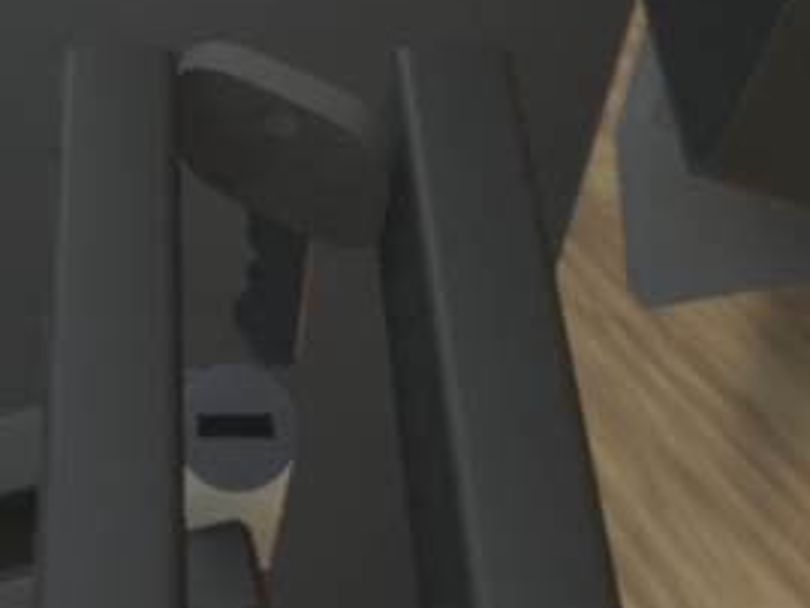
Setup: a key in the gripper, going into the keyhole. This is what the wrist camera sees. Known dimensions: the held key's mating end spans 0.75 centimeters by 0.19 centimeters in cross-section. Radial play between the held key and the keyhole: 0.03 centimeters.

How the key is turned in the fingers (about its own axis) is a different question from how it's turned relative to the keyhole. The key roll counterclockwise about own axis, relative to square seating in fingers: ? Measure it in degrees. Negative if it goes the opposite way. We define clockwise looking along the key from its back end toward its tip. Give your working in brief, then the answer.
Across its tip, its midline runs from (254, 348) to (273, 358)
Square in the fingers, that would run from (253, 353) to (274, 353)
So it's rolled about 29° clockwise
Final answer: -29
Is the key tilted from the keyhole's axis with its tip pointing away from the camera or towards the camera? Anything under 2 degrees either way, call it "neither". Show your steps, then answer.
Tip at (263, 353)
50 mm back along its center line: (286, 97)
If it were straight, that would be at (308, 95)
The difference has a component of 6.2 px towards the camera
At about 10.24 px/mm, that's 6.2 / 10.24 = 0.6 mm
Its back end leans asin(0.6 / 50) = 1° that way, so its tip points away from the camera
Final answer: neither
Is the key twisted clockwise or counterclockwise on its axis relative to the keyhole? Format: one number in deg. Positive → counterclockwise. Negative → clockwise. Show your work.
Across its tip, its midline runs from (254, 348) to (273, 358)
Matched to the keyhole, that would run from (253, 353) to (274, 353)
So it's rolled about 29° clockwise
Final answer: -29
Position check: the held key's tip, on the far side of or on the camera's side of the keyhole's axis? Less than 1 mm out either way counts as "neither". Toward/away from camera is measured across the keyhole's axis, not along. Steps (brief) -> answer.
Tip at (263, 353), keyhole at (235, 426)
Gap along the axis ≈ 5.5 mm
Pushed straight in, it lands at (260, 375)
Its miss has a component of 55.5 px away from the camera
Scale that way ≈ 9.27 px/mm
Offset = 55.5 / 9.27 = 6.0 mm
Final answer: Far side
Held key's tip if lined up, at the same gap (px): (238, 405)
